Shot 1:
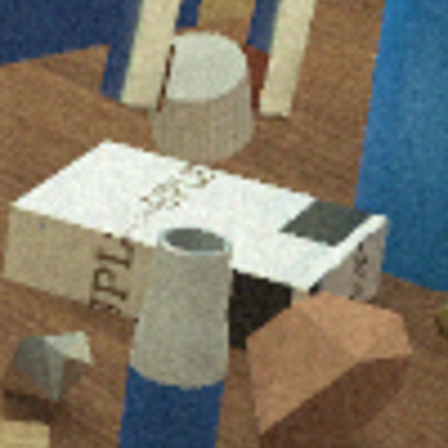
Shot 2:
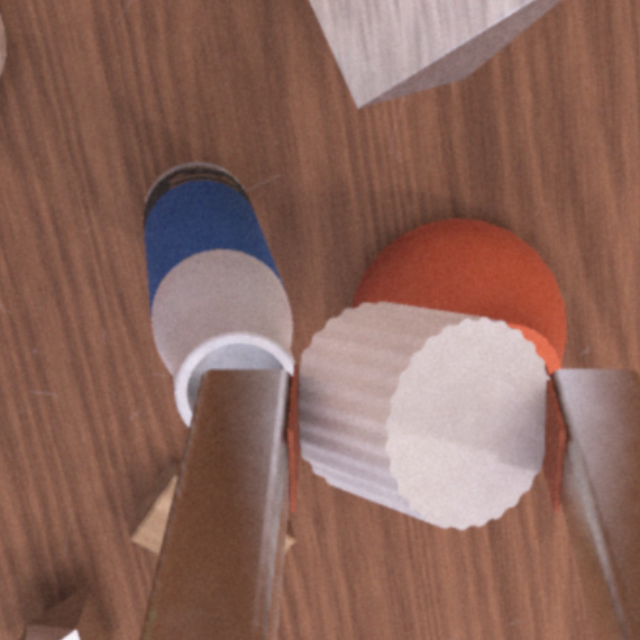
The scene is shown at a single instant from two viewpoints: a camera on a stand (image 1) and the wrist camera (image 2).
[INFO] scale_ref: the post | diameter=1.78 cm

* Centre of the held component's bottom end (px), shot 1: (203, 128)
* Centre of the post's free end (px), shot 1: (195, 240)
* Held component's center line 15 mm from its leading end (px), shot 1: (197, 79)
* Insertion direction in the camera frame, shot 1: [-0.08, 0.93, 0.36]
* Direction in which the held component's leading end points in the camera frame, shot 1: [0.17, 0.72, 0.67]
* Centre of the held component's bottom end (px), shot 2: (372, 397)
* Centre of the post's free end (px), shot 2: (238, 391)
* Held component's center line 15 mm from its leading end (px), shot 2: (452, 418)
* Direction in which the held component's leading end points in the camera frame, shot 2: [-0.55, -0.12, 0.83]
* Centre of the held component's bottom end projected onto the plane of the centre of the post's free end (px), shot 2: (327, 301)
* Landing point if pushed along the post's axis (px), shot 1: (183, 269)
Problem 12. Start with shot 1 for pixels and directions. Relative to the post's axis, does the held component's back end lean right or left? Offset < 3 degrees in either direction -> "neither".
Left
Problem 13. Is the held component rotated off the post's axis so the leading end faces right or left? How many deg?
Right, 11 degrees
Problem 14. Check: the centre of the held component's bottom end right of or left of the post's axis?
Left
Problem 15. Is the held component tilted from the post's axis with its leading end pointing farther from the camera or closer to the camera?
Farther
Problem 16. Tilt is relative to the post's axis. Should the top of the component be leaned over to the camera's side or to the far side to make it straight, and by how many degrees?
To the far side, 24 degrees.
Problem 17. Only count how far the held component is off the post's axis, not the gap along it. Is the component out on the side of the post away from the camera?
No
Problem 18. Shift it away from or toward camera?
Away
